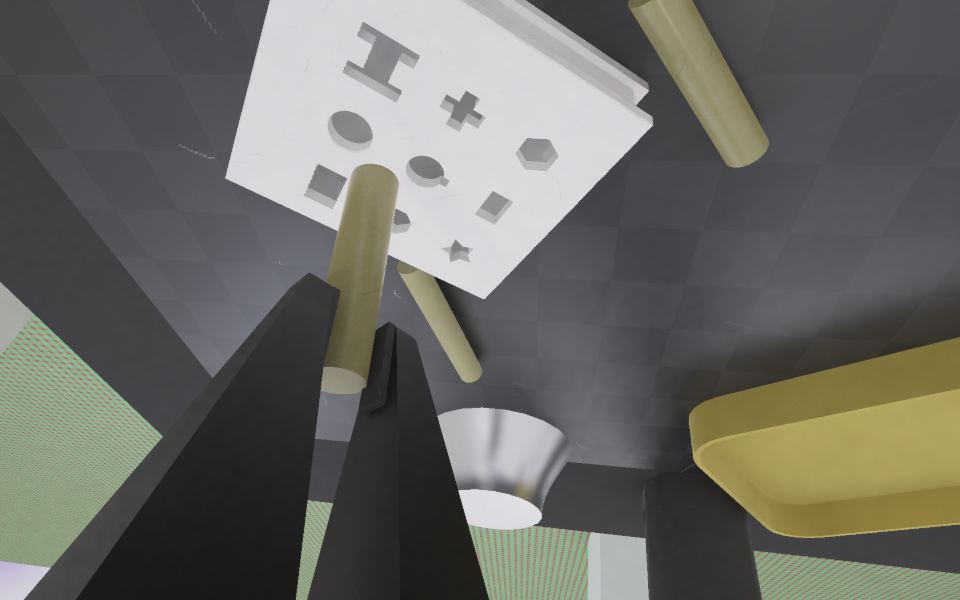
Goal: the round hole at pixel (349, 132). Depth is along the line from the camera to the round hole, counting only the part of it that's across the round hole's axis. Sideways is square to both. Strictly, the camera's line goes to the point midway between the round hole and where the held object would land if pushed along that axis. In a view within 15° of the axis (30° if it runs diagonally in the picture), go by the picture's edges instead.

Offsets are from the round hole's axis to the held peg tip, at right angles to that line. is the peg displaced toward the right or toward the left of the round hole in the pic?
toward the right
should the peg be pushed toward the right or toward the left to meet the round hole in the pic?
toward the left
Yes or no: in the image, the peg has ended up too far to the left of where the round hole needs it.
No
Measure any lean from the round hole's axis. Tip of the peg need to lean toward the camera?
No
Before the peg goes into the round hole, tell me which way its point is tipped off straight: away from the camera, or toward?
Toward
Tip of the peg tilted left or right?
Left
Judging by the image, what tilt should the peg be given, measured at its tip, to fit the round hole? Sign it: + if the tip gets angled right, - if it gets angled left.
7.4°
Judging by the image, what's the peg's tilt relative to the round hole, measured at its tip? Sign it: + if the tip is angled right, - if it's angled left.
-7.4°
